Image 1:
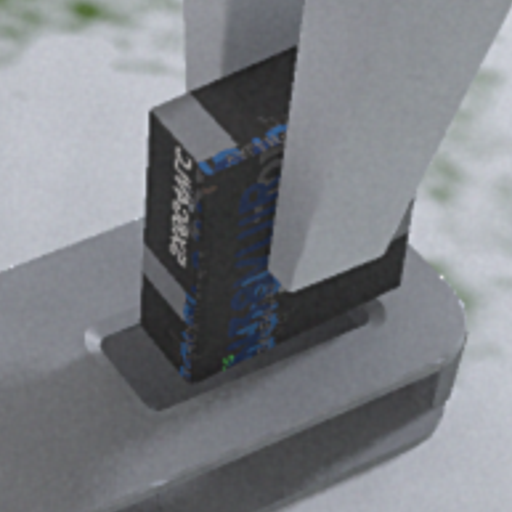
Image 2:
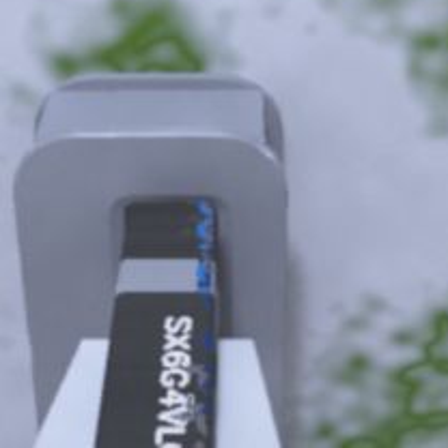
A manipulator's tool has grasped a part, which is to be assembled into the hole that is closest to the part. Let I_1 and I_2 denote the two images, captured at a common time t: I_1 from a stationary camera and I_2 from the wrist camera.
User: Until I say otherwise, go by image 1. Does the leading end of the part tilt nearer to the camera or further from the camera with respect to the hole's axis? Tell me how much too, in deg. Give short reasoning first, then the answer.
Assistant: Leading end at (271, 302)
10 mm back along its center line: (276, 250)
If it were straight, that would be at (281, 248)
The difference has a component of 3.3 px nearer to the camera
At about 5.64 px/mm, that's 3.3 / 5.64 = 0.6 mm
Its tail end leans asin(0.6 / 10) = 3° that way, so its leading end points further from the camera
Final answer: 3 degrees further
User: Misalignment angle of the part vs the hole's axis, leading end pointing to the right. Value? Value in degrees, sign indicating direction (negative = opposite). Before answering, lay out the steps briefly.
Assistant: Leading end at (271, 302)
10 mm back along its center line: (276, 250)
If it were straight, that would be at (281, 248)
The difference has a component of 4.6 px to the left
At about 8.1 px/mm, that's 4.6 / 8.1 = 0.6 mm
Its tail end leans asin(0.6 / 10) = 3° that way, so its leading end points to the right
Final answer: 3
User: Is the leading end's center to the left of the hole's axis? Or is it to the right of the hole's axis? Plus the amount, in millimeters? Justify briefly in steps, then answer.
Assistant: Leading end at (271, 302), hole at (236, 325)
Gap along the axis ≈ 2.8 mm
Pushed straight in, it lands at (268, 317)
Its miss has a component of 29.6 px to the right
Scale that way ≈ 7.87 px/mm
Offset = 29.6 / 7.87 = 3.8 mm
Final answer: 3.8 mm right
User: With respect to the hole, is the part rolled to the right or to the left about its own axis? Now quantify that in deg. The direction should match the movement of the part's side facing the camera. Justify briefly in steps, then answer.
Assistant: Across its leading end, its midline runs from (162, 353) to (375, 253)
Matched to the hole, that would run from (163, 353) to (375, 253)
So it's rolled about 0°
Final answer: 0 degrees
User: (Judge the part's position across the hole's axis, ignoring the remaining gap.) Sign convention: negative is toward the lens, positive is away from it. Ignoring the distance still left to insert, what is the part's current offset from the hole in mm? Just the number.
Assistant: 2.6
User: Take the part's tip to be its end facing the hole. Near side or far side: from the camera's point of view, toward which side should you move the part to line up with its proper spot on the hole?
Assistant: Near side
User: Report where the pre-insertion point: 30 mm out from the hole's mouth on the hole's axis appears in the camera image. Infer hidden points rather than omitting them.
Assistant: (267, 157)
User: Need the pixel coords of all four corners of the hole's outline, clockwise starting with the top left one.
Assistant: (94, 336), (313, 247), (376, 315), (153, 409)
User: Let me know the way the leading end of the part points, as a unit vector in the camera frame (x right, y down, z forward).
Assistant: [0.05, 0.69, 0.72]
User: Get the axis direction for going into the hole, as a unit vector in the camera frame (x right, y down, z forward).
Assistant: [-0.02, 0.72, 0.69]
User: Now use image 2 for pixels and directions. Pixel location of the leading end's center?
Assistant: (175, 289)
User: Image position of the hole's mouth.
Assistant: (173, 300)
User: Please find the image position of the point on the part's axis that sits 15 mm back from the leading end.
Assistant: (169, 378)
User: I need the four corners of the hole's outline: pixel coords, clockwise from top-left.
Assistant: (121, 206), (218, 206), (220, 386), (132, 386)
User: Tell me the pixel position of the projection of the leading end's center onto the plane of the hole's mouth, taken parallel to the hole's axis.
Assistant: (176, 276)
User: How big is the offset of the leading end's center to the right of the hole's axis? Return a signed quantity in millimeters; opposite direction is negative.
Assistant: 0.2
